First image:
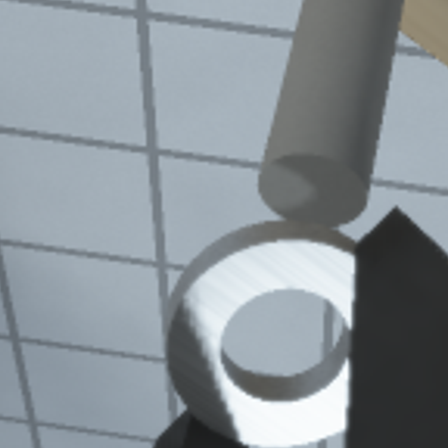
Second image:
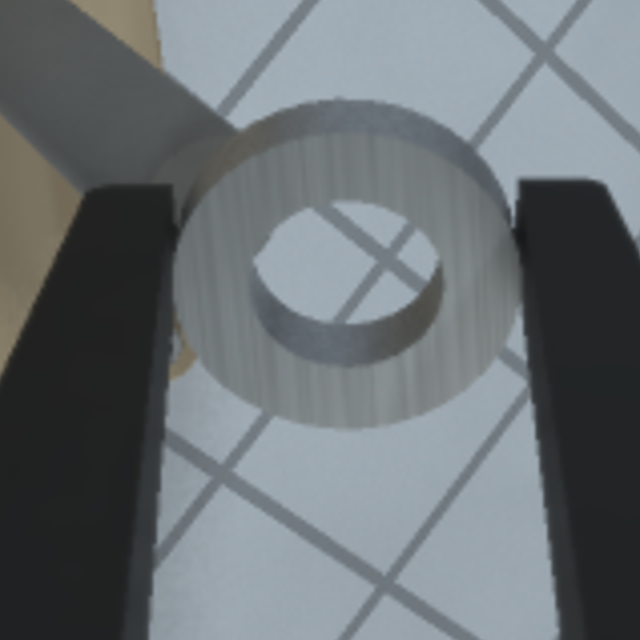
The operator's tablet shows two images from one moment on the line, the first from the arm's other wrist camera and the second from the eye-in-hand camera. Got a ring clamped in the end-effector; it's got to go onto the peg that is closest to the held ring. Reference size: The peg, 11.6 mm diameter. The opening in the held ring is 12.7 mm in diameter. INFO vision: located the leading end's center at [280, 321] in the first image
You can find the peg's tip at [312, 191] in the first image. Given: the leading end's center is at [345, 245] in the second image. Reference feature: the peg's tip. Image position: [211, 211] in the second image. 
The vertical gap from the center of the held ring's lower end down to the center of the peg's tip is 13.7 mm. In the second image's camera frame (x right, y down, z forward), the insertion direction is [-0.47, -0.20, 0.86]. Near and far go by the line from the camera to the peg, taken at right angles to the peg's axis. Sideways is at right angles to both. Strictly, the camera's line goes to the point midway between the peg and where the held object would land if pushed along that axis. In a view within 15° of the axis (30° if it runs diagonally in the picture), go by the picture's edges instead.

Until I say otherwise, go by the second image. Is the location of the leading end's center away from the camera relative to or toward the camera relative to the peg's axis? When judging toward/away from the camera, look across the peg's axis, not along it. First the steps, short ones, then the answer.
The second image: leading end at [345, 245], peg at [211, 211]
The first image: leading end at [280, 321], peg at [312, 191]
Let g be the gap along the axis, d the offset away from the second image's camera, and s the offset downward in the second image
s ≈ -4.2 mm
In the second image it looks 8.4 mm out along the axis: 0.57 g + 0.82 d + 0.02 s = 8.4
In the first image it looks 13.2 mm out along the axis: 0.77 g + 0.06 d - 0.64 s = 13.2
Solving: g = 13.6 mm, d = 0.9 mm
Answer: Away

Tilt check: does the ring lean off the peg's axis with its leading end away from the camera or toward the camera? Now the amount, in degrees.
16° away

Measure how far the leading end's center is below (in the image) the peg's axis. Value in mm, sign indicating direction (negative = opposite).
-4.2
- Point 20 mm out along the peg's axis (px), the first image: [277, 351]
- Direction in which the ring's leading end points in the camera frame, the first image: [-0.16, -0.38, 0.91]
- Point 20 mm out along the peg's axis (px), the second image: [345, 329]
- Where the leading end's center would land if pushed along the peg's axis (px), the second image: [254, 171]
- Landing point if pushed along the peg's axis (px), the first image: [303, 216]
